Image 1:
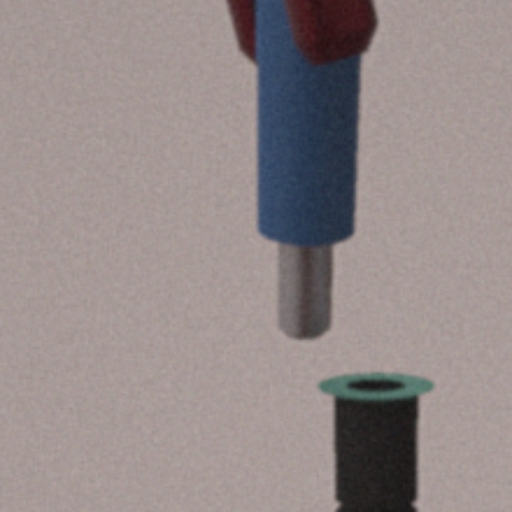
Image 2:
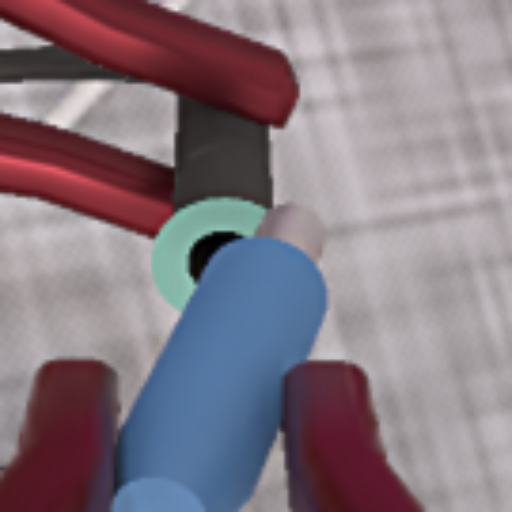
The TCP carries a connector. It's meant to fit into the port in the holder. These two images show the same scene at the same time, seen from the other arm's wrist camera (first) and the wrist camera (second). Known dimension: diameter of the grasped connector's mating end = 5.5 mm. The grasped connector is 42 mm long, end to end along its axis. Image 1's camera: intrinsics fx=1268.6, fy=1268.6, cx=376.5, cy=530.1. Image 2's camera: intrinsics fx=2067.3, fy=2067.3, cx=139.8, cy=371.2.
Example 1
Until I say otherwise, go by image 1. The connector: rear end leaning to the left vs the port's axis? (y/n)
No
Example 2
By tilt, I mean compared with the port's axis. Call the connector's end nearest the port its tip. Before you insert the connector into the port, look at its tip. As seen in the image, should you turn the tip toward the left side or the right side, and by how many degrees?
The right side, 3 degrees
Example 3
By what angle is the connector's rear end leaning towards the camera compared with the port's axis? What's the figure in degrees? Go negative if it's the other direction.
13
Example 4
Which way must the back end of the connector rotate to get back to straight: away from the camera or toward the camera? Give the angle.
Away from the camera, 13°
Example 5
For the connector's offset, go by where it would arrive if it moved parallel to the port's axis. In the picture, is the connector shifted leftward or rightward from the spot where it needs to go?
It's shifted leftward.
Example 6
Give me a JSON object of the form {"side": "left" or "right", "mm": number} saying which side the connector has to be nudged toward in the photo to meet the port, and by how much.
{"side": "right", "mm": 7.3}
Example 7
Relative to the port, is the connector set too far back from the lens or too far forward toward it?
Too far back from the lens, 3.1 mm.
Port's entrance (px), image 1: [375, 385]
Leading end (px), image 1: [304, 332]
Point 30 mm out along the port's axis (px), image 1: [374, 74]
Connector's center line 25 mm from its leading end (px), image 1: [308, 82]
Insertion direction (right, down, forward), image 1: [0.01, 0.94, 0.33]
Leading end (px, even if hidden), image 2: [294, 230]
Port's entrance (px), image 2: [223, 262]
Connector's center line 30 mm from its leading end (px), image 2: [204, 424]
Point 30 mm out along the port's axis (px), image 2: [225, 473]
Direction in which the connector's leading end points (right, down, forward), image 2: [0.26, -0.49, 0.83]
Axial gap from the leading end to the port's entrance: 5.0 mm
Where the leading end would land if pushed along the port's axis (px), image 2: [292, 201]
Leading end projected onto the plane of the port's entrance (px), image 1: [305, 380]
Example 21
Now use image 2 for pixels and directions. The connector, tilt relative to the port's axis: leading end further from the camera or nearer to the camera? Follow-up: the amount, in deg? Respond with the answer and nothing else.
Further, 3 degrees
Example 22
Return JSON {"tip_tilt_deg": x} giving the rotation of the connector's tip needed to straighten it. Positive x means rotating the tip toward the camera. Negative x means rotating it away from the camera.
{"tip_tilt_deg": 3}
